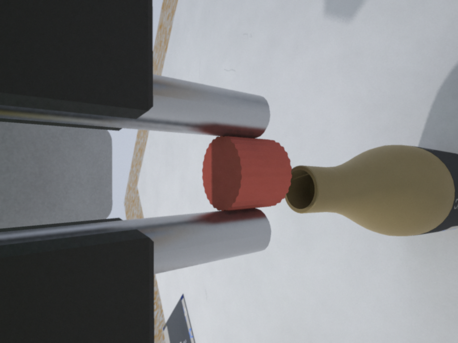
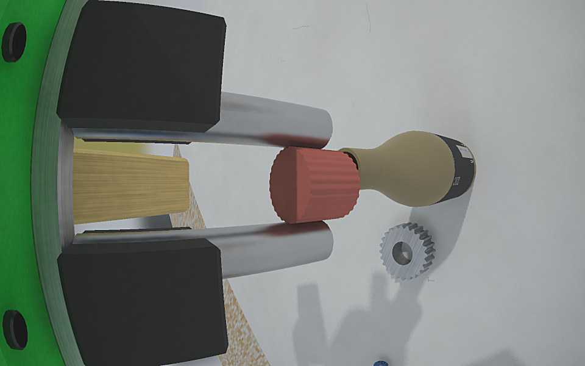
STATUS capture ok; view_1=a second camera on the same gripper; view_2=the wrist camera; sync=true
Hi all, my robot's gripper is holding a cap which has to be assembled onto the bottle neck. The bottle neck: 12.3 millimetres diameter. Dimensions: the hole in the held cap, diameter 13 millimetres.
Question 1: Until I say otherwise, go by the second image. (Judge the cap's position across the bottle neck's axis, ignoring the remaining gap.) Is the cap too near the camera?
Yes
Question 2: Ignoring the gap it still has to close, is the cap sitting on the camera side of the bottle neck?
Yes
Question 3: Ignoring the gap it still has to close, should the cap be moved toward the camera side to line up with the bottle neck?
No
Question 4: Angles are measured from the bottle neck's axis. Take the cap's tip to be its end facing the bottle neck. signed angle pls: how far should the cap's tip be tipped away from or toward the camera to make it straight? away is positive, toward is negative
+3°
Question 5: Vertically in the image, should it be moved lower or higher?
Higher
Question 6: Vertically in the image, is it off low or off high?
Low
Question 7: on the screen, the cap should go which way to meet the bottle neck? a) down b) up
b
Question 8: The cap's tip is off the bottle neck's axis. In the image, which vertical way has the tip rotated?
Down
